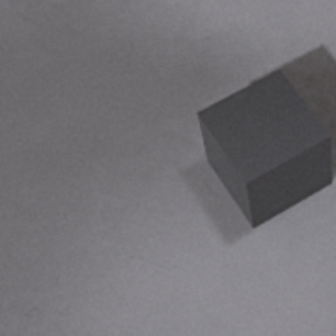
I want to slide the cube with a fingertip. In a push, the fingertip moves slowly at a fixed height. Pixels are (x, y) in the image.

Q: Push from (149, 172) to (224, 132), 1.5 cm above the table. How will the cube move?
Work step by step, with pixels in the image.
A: In the image, it goes mostly right.
The center of mass is at (266, 149).
The push's line passes above the center of mass.
Pushing right, above the center of mass, turns it clockwise.
Answer: It slides, and turns clockwise by about 25° (seen from above).
